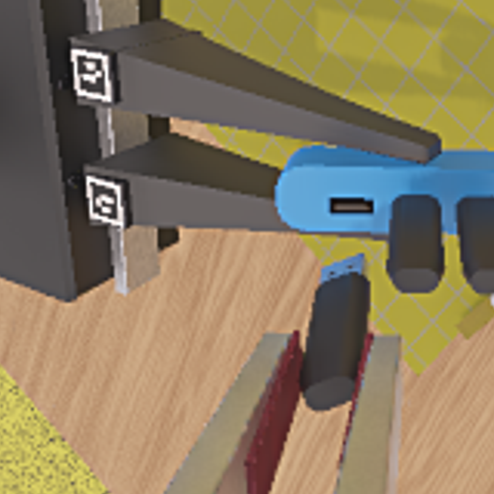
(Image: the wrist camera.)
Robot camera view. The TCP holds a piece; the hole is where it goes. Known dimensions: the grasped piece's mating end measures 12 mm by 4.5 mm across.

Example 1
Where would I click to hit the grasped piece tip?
(345, 266)
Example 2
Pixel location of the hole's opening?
(351, 206)
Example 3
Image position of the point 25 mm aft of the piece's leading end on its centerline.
(339, 319)
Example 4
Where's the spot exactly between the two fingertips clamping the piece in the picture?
(335, 358)
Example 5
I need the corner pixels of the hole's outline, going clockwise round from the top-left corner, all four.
(328, 197), (373, 198), (373, 214), (328, 213)
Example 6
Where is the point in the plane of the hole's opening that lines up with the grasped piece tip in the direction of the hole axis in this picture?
(351, 236)
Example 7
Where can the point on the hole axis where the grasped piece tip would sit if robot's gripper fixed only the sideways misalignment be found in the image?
(345, 234)
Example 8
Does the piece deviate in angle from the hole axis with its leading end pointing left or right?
left
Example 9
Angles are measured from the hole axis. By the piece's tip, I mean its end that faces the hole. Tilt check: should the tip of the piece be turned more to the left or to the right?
right
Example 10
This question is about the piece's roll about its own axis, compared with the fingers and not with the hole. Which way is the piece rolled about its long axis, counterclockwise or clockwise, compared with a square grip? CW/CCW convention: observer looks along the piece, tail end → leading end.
counterclockwise
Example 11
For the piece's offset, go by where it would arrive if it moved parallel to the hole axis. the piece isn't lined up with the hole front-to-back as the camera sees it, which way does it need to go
forward, toward the camera
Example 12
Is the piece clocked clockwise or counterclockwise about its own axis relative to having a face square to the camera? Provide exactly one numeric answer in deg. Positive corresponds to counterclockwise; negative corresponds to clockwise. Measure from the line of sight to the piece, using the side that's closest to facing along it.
+29
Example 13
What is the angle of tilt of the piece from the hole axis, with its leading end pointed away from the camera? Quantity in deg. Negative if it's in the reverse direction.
+1
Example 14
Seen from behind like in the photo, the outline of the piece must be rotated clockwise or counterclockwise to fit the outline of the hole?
clockwise
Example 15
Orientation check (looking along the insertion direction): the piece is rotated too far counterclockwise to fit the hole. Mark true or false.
True
